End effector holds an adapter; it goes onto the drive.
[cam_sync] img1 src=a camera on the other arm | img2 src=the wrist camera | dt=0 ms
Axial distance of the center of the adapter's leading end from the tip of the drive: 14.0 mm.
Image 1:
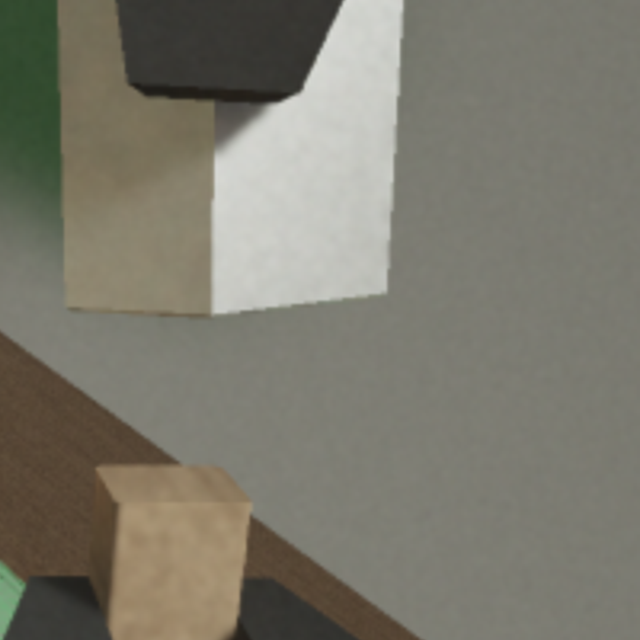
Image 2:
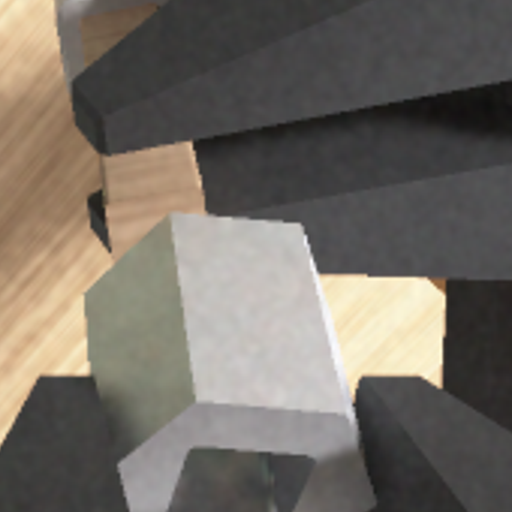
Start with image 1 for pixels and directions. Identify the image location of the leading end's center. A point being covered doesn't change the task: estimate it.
[227, 292]
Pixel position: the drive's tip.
[170, 483]
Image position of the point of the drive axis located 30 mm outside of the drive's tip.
[216, 28]
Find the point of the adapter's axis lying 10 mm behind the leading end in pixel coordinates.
[229, 131]
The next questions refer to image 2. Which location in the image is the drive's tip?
[158, 236]
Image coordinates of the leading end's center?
[207, 301]
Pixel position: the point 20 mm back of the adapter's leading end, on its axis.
[233, 468]
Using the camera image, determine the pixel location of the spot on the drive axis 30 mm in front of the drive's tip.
[196, 440]
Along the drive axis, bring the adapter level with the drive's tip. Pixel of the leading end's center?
[188, 215]
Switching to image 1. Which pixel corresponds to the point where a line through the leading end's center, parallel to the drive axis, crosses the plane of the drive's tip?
[204, 496]
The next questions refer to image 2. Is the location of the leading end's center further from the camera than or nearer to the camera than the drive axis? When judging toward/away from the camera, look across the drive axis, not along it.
Nearer
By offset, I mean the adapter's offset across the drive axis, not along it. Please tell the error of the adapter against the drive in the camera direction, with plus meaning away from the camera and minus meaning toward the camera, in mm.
-1.5 mm
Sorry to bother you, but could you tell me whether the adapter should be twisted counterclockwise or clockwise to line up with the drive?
Counterclockwise
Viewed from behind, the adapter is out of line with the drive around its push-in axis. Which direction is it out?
Clockwise
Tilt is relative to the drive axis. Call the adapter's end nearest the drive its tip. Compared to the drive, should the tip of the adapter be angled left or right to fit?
Left.
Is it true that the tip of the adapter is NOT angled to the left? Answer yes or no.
yes
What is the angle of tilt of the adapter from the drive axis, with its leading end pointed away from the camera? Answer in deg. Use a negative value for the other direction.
-5
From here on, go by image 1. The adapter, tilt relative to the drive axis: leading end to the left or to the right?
Right
